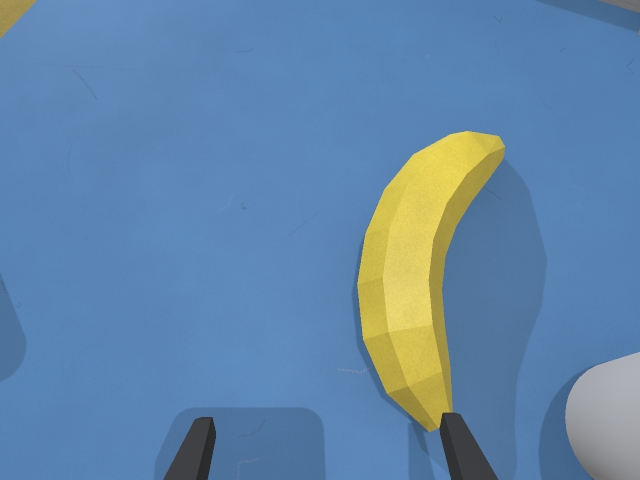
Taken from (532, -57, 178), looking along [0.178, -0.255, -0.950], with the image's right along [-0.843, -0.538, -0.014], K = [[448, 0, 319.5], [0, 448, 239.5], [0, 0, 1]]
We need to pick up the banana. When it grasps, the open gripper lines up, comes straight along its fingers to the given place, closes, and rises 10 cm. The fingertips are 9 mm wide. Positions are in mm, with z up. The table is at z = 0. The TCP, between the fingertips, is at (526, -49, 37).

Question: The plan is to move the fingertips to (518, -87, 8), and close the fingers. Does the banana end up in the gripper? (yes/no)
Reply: yes
